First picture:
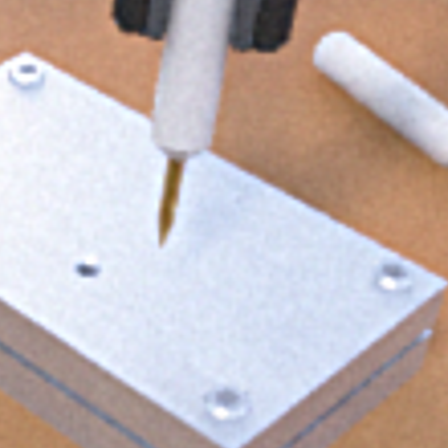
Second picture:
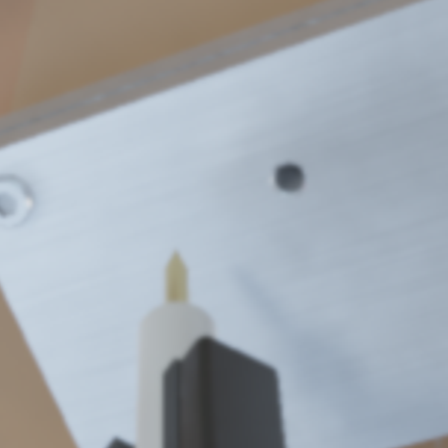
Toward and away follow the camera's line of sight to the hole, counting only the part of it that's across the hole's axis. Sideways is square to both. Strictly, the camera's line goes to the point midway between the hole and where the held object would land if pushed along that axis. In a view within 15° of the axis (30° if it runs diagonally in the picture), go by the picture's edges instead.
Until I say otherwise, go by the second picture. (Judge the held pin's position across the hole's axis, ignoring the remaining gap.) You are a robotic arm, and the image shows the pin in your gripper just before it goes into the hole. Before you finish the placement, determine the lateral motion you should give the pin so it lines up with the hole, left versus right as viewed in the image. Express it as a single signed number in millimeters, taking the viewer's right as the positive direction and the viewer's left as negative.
+7.9 mm

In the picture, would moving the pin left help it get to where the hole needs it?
No

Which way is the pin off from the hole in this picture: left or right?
left

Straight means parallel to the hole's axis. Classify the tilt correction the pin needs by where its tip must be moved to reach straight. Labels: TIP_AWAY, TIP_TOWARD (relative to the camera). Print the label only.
TIP_AWAY

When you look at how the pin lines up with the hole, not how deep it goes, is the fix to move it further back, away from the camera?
No

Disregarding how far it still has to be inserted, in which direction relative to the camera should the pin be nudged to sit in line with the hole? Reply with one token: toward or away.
toward

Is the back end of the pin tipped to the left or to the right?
right
